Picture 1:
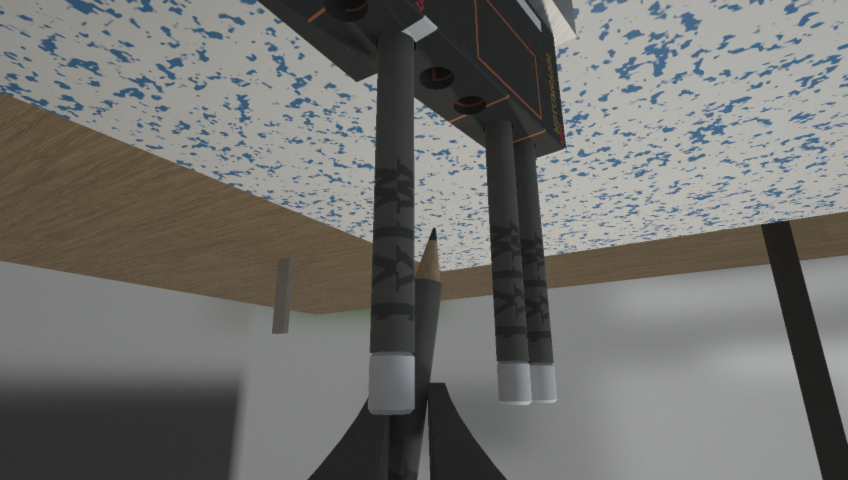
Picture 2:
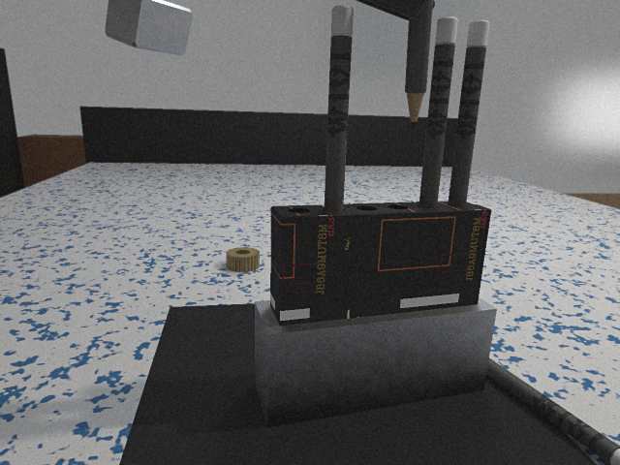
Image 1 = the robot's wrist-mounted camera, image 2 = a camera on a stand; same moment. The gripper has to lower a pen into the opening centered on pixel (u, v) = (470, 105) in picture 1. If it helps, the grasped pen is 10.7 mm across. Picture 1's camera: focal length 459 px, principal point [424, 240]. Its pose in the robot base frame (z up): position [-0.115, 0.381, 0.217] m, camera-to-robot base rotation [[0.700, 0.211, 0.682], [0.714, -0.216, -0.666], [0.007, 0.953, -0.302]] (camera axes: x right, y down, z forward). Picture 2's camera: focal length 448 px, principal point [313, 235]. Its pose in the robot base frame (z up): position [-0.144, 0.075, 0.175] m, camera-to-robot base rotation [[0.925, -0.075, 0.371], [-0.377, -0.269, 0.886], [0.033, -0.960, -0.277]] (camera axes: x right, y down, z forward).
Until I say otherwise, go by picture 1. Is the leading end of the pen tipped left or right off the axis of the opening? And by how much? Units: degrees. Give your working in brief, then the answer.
Leading end at [434, 228]
50 mm back along its center line: [413, 376]
If it were straight, that would be at [436, 378]
The difference has a component of 22.9 px left
At about 3.17 px/mm, that's 22.9 / 3.17 = 7.2 mm
Its tail end leans asin(7.2 / 50) = 8° that way, so its leading end points right
Answer: 8° right
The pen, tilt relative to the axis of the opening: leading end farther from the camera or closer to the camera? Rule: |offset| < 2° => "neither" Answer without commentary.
neither
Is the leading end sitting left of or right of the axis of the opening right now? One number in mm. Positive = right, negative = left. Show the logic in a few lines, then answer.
Leading end at [434, 228], opening at [470, 105]
Gap along the axis ≈ 44.3 mm
Pushed straight in, it lands at [432, 116]
Its miss has a component of 37.5 px left
Scale that way ≈ 2.71 px/mm
Offset = 37.5 / 2.71 = 13.8 mm
Answer: -13.8
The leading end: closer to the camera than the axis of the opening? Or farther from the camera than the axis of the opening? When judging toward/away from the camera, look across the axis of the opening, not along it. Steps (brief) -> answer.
Picture 1: leading end at [434, 228], opening at [470, 105]
Picture 2: leading end at [413, 130], opening at [397, 207]
Let g be the gap along the axis, d the offset away from picture 1's camera, and s the offset to the right in picture 1
s ≈ -13.8 mm
In picture 1 it looks 39.9 mm out along the axis: 0.83 g + 0.55 d + 0.03 s = 39.9
In picture 2 it looks 4.4 mm across the axis (right is positive): 0.99 d + 0.12 s = 4.4
Solving: g = 44.5 mm, d = 6.1 mm
Answer: Farther
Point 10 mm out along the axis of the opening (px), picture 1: [471, 130]
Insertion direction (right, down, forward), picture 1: [-0.01, -0.95, 0.30]
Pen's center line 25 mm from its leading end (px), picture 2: [416, 80]
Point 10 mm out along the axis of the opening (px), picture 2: [399, 190]
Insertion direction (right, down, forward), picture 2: [-0.03, 0.96, 0.28]
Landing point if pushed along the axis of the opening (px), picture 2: [405, 213]
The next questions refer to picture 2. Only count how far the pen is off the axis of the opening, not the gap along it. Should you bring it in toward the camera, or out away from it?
Out away from it
